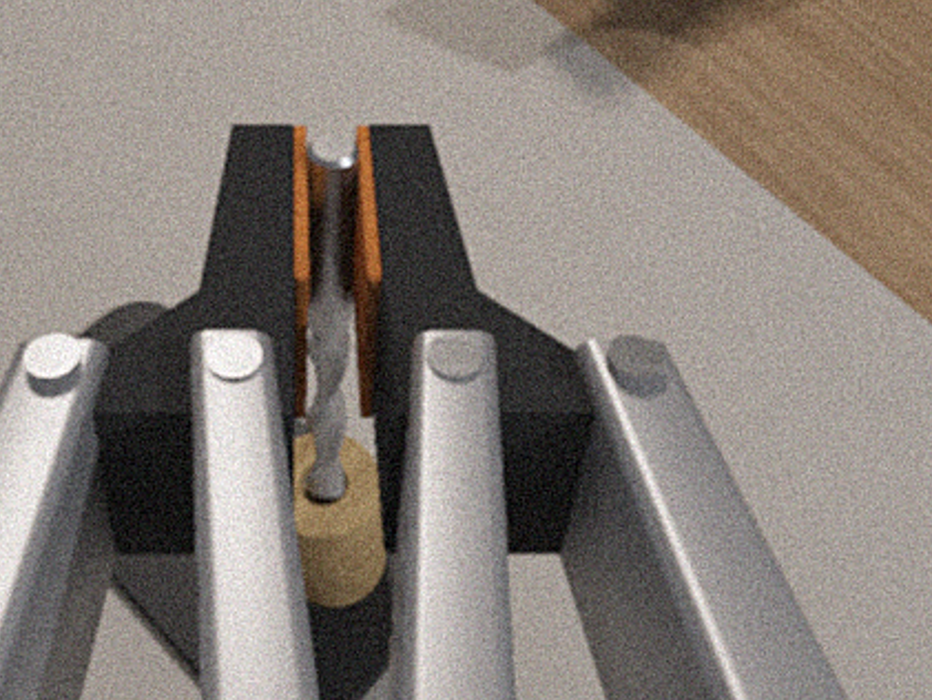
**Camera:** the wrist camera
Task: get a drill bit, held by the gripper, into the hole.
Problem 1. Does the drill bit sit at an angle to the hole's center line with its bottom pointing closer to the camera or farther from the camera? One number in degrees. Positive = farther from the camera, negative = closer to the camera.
-6

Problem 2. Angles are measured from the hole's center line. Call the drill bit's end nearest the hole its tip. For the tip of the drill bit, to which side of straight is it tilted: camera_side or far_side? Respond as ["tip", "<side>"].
["tip", "camera_side"]

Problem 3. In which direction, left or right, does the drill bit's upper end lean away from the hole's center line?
right

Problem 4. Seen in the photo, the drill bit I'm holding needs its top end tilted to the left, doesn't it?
Yes

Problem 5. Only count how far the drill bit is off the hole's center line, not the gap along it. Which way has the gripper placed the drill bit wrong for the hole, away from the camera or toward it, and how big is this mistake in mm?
Toward the camera, 4.2 mm.

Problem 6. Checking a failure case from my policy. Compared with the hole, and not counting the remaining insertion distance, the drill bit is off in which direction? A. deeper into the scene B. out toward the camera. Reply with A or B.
B

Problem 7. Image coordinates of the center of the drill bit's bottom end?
[323, 488]

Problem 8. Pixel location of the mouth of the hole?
[323, 482]

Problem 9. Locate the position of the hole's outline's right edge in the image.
[348, 479]

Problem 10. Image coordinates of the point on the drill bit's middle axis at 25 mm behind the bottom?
[327, 366]

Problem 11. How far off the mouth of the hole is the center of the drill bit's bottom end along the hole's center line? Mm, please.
6.4 mm

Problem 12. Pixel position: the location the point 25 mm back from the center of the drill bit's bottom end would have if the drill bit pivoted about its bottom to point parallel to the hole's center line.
[309, 386]

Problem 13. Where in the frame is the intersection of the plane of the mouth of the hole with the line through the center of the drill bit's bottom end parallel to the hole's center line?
[326, 511]

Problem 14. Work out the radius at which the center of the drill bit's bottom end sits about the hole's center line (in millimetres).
4.2
